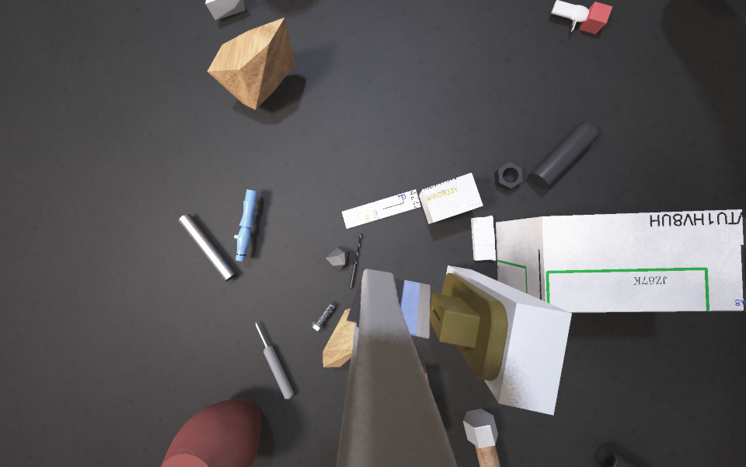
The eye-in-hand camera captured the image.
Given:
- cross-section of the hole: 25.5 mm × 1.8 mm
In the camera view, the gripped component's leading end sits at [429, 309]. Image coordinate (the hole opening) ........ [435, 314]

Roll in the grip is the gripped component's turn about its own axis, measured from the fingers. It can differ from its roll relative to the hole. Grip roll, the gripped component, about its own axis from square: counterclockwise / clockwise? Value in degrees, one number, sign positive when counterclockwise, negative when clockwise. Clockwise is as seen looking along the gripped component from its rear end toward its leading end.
-9
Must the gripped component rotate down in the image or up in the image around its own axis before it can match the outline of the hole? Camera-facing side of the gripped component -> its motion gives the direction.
up
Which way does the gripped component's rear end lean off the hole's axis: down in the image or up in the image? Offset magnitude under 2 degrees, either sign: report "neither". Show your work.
Leading end at [429, 309]
20 mm back along its center line: [373, 297]
If it were straight, that would be at [373, 298]
The difference has a component of 0.5 px up in the image
At about 2.86 px/mm, that's 0.5 / 2.86 = 0.2 mm
Its rear end leans asin(0.2 / 20) = 1° that way, so its leading end points down in the image
=> neither
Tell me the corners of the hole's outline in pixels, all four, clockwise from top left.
[432, 306], [440, 319], [439, 323], [432, 309]
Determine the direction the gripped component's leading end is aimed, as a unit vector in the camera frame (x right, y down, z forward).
[0.98, 0.17, -0.12]
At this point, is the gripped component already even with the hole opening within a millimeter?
no
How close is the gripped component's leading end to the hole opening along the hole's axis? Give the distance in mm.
12.2 mm
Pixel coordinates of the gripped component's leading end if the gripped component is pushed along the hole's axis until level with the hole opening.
[464, 315]
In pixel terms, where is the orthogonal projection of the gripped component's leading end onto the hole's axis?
[412, 309]
